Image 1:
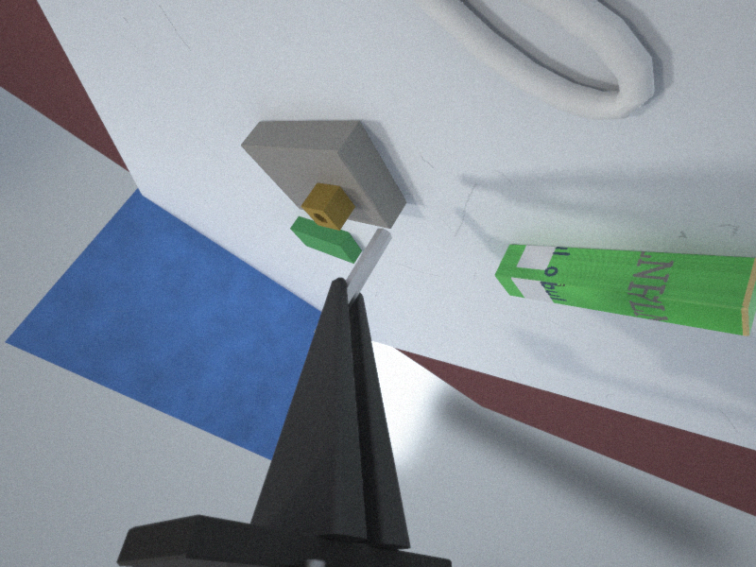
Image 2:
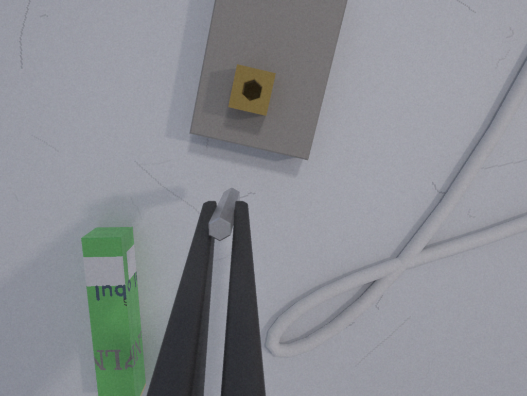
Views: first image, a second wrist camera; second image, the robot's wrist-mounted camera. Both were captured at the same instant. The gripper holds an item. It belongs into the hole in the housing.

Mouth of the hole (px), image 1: (320, 218)
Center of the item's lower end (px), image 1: (385, 232)
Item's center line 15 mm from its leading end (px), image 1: (367, 261)
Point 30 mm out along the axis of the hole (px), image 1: (286, 268)
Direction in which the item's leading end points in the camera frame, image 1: [0.49, -0.83, 0.27]
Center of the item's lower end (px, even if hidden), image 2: (231, 196)
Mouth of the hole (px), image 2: (251, 90)
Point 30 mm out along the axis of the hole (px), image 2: (249, 86)
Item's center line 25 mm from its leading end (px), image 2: (226, 209)
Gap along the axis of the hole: 0 mm
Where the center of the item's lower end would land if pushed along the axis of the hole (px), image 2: (231, 196)
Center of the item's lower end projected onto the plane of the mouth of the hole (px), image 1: (385, 232)
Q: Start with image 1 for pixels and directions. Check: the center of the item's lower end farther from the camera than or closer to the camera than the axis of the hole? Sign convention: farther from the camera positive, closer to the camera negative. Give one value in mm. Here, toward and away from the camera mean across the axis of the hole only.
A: -32
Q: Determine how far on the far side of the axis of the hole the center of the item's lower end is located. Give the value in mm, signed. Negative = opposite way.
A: -32
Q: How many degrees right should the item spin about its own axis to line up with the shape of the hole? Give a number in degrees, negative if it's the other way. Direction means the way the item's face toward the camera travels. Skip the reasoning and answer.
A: 13
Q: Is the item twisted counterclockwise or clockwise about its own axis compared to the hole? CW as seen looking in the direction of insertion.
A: Counterclockwise
